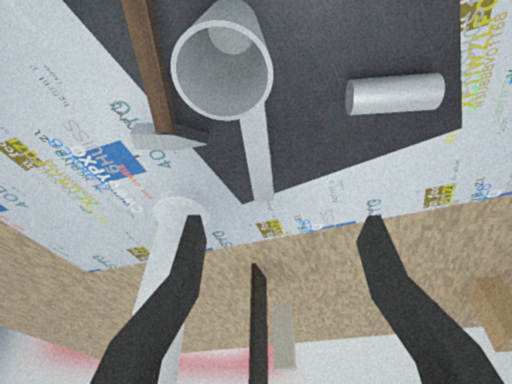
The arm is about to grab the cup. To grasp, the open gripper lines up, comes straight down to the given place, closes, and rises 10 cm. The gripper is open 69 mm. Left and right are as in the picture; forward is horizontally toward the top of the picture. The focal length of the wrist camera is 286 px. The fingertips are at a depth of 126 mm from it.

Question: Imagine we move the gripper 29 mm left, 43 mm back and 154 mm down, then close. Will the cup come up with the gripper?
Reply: No.

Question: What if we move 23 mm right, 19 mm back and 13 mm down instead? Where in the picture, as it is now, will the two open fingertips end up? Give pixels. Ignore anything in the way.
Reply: [256, 230] and [389, 231]

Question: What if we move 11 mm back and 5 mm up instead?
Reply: [206, 252] and [356, 253]
